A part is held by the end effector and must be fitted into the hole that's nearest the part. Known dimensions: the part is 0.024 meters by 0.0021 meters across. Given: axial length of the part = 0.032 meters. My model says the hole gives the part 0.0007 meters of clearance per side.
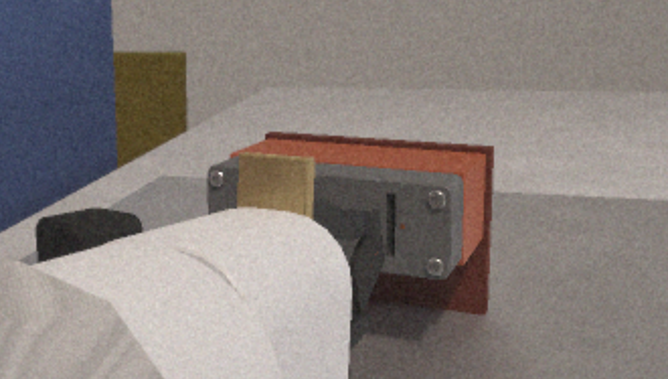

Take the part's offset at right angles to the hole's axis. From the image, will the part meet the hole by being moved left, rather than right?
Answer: No
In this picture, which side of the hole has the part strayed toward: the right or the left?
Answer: It has strayed toward the left.
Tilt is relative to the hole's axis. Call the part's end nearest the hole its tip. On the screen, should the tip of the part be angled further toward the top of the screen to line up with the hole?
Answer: No
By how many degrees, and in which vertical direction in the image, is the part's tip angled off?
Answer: 22° up
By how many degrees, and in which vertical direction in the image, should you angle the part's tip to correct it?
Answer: 22° down
